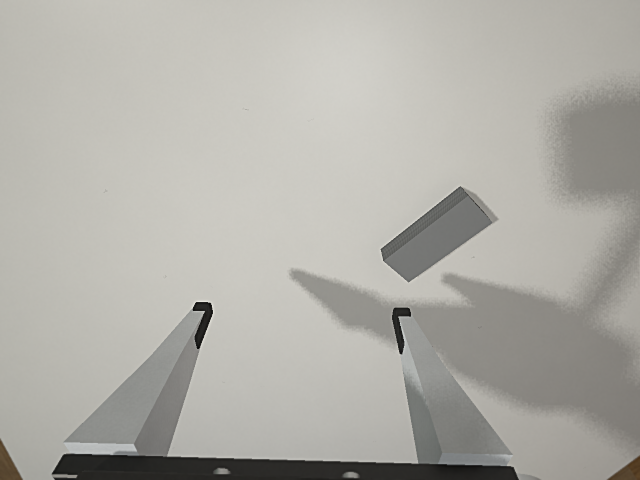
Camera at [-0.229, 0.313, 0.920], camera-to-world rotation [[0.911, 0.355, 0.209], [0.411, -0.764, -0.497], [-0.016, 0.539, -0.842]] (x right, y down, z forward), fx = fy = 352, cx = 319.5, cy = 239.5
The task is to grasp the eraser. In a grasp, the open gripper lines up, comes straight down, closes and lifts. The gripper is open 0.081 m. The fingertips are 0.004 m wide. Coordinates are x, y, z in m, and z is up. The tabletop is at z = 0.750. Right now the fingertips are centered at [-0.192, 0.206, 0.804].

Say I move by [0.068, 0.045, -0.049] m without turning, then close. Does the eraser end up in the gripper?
Yes

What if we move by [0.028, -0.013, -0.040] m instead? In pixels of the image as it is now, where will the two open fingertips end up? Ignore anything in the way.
[273, 290] and [412, 293]

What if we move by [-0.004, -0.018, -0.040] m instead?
[217, 277] and [359, 281]

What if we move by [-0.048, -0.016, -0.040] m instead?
[139, 247] and [288, 251]
